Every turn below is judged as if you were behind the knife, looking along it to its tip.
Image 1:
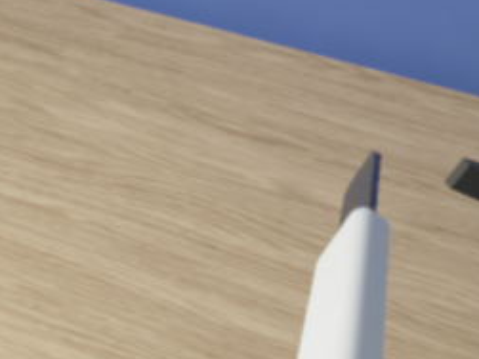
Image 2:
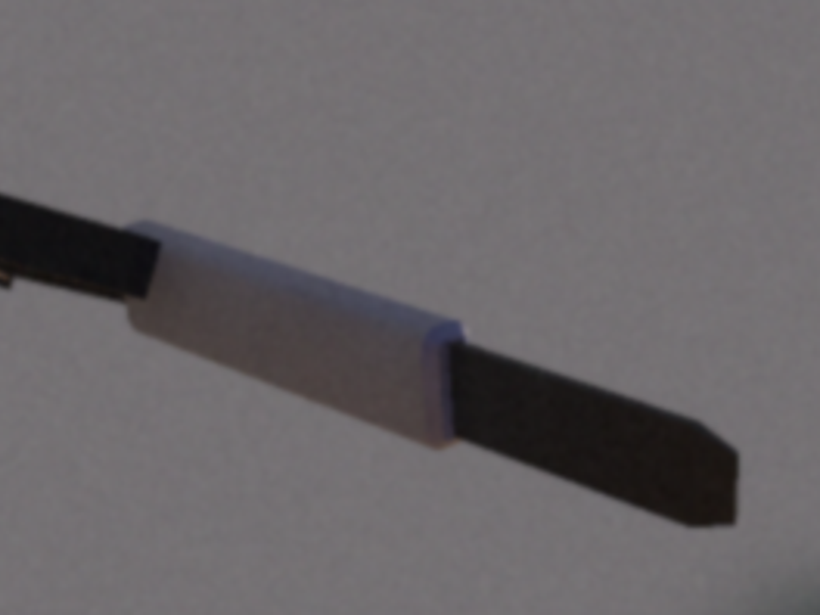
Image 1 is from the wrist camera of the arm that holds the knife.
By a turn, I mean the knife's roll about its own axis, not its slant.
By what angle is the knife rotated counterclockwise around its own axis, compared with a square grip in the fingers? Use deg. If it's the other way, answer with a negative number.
-31
